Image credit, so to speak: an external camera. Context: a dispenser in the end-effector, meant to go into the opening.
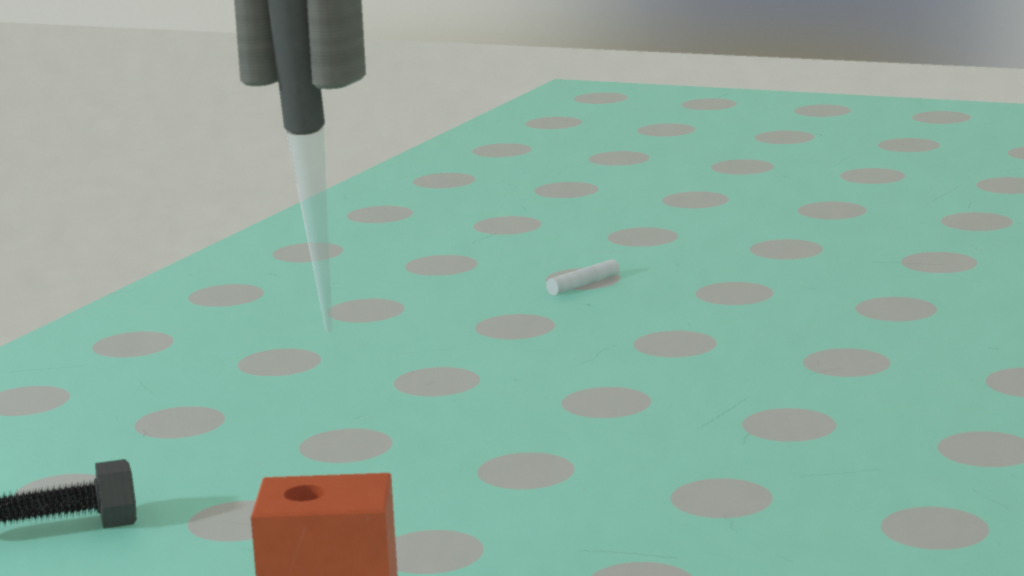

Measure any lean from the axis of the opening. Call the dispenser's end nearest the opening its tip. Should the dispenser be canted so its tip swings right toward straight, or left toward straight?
Left
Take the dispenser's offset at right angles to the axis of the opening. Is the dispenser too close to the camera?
No.
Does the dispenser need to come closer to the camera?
Yes.
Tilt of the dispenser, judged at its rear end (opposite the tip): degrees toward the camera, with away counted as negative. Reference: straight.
8.3°
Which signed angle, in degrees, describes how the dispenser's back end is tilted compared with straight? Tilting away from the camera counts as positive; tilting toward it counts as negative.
-8.3°
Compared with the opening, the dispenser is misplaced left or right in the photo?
Right
